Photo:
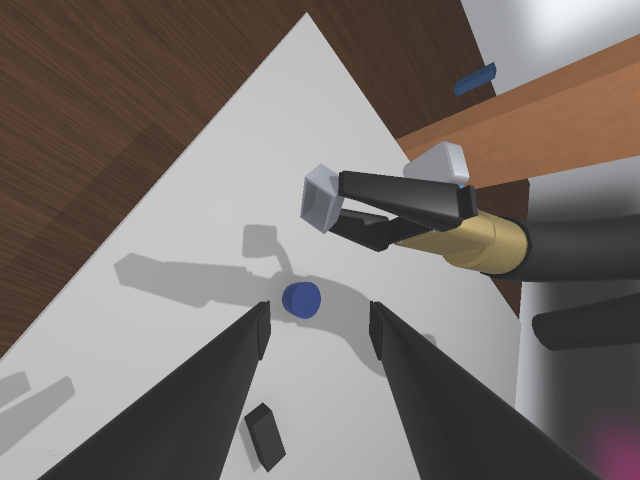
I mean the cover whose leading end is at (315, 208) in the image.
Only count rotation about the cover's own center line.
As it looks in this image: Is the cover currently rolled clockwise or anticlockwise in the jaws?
Anticlockwise

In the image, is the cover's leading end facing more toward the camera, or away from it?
Toward
